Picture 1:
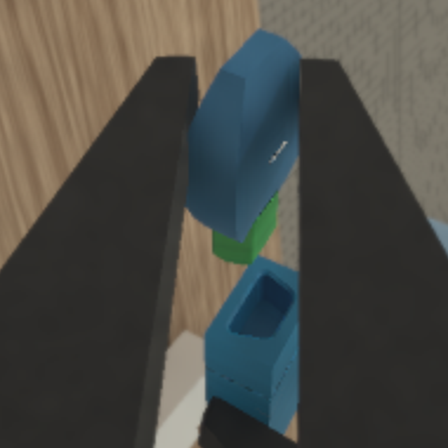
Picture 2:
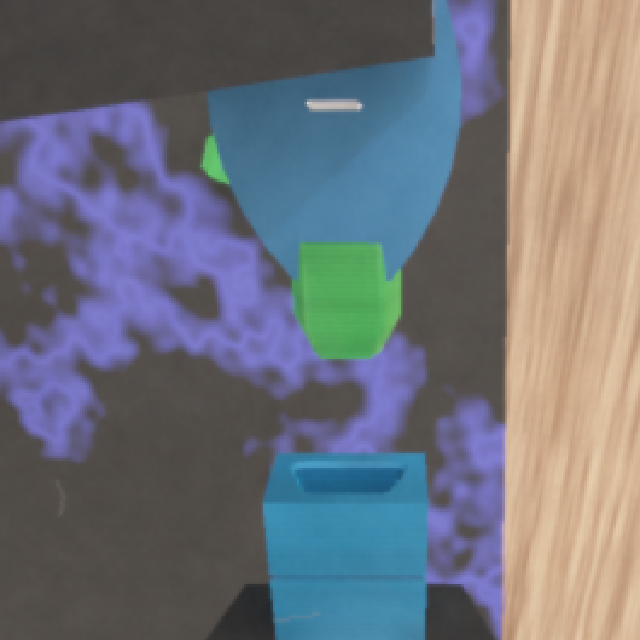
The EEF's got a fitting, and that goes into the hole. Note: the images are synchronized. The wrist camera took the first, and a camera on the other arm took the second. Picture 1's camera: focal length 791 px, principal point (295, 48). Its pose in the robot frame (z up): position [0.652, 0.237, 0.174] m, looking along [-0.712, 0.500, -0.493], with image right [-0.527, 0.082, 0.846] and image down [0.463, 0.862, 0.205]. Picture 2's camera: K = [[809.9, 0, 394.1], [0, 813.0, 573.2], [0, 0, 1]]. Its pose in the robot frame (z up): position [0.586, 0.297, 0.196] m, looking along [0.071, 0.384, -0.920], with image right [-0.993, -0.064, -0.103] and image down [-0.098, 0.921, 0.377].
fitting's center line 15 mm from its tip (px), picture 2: (340, 156)
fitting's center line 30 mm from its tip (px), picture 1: (252, 59)
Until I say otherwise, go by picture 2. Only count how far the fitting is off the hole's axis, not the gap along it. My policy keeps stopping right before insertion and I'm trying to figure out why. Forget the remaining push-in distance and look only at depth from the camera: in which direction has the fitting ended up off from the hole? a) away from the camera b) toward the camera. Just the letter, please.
a
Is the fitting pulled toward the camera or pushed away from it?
pushed
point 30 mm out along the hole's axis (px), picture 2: (334, 87)
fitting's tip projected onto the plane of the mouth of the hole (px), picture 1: (246, 298)
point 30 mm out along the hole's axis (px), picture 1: (272, 142)
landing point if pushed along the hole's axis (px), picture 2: (350, 463)
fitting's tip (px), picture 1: (247, 248)
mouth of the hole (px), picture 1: (263, 306)
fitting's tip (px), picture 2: (346, 352)
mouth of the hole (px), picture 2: (348, 476)
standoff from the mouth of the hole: 10.4 mm
